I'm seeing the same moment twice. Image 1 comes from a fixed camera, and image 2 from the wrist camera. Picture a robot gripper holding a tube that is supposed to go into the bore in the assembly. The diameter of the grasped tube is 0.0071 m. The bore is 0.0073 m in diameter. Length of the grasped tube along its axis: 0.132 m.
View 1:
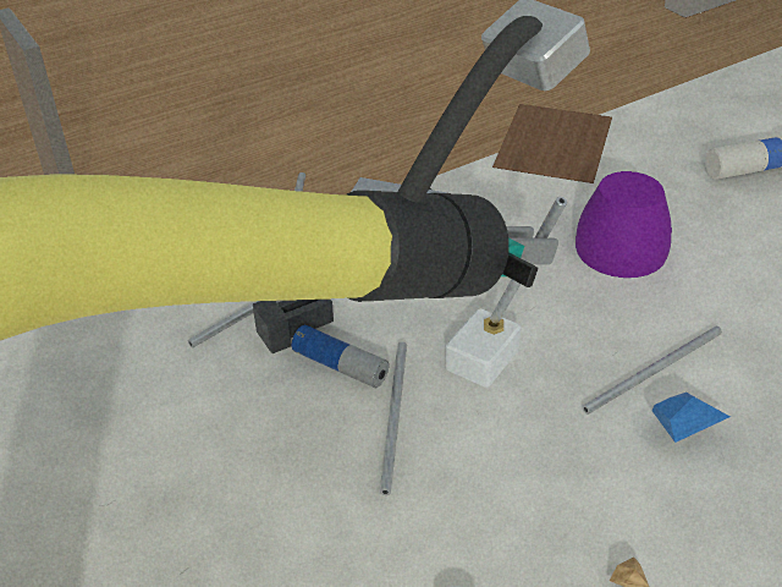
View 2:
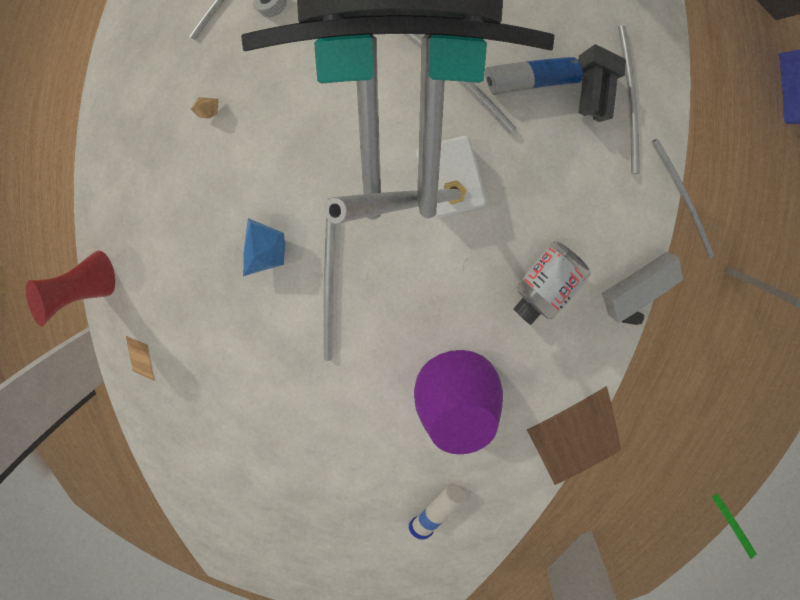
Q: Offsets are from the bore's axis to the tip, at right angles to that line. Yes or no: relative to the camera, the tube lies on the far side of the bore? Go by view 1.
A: Yes
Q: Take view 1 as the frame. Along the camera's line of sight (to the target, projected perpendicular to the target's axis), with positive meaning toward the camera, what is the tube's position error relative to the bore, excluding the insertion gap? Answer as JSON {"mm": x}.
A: {"mm": -1}
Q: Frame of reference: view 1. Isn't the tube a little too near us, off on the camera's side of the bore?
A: No
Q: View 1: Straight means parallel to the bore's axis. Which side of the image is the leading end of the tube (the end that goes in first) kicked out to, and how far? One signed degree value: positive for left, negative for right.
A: 15°
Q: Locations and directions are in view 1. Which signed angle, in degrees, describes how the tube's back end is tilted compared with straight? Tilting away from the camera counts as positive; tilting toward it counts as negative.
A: -13°
